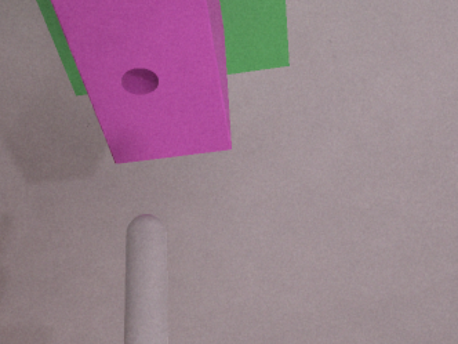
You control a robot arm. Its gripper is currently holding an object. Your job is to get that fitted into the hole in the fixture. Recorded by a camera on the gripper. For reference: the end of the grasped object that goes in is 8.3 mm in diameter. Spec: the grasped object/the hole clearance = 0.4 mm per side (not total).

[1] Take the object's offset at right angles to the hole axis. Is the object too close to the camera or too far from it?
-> Too close

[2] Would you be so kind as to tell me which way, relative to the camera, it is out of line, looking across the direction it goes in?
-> Toward the camera

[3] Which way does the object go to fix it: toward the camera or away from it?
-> Away from the camera, 7.0 mm.

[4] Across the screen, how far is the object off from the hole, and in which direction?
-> 1.4 mm to the right

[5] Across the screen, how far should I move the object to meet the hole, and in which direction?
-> 1.4 mm to the left
